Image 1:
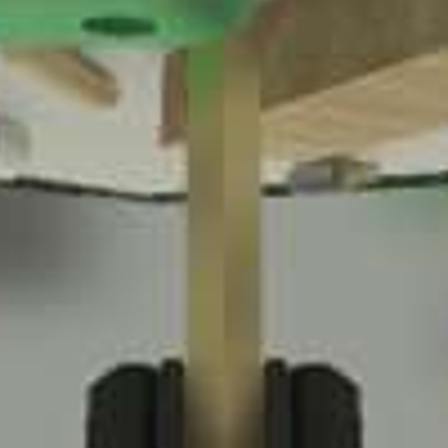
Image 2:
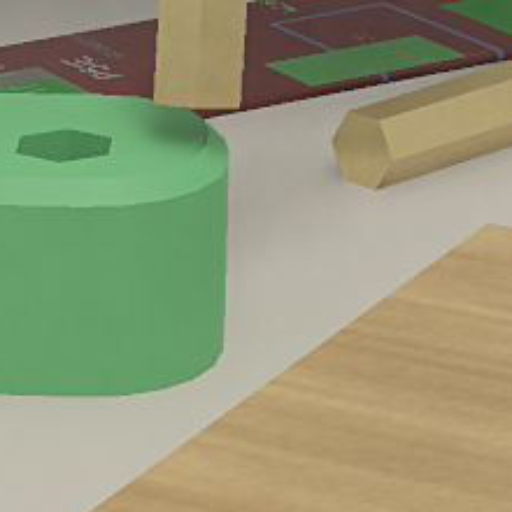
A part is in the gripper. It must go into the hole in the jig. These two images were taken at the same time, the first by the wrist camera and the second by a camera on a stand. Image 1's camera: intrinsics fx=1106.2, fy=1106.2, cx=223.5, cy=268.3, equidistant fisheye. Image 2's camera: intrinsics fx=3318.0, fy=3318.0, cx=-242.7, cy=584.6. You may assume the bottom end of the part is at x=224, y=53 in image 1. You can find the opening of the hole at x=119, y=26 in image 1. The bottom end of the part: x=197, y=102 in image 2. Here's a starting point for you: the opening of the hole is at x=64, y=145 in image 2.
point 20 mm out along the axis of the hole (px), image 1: x=109, y=221
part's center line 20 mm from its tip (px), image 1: x=224, y=248
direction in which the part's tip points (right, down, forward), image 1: [0.00, -0.97, 0.25]
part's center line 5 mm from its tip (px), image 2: x=201, y=42
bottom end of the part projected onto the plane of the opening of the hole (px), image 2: x=196, y=139
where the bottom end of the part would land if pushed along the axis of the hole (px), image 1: x=225, y=23
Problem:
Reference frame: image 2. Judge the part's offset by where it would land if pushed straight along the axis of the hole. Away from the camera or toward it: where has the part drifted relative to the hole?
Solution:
Away from it
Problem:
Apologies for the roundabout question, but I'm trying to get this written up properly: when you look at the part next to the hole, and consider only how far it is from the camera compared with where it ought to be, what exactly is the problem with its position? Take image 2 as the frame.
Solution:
It's too far from the camera
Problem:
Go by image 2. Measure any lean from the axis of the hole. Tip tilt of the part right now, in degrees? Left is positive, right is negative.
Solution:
+3°
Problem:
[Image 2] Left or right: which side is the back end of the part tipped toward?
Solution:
Right
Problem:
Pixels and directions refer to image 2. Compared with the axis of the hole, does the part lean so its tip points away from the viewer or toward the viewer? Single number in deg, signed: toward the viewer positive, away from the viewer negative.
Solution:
11
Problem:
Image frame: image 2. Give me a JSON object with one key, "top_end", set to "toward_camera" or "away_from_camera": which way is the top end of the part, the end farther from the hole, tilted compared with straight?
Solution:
{"top_end": "away_from_camera"}
